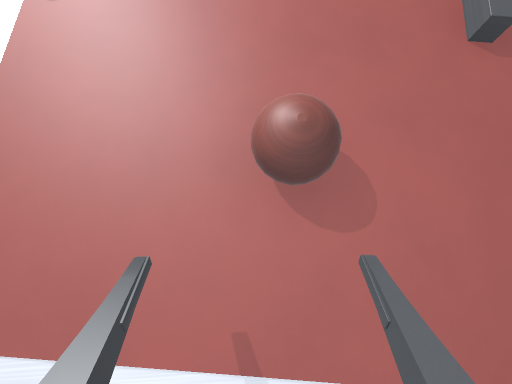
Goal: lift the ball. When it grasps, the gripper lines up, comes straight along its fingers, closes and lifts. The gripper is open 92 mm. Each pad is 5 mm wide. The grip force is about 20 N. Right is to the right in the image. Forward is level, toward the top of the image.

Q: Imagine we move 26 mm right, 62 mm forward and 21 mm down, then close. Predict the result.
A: It's held firmly, and lifts cleanly.
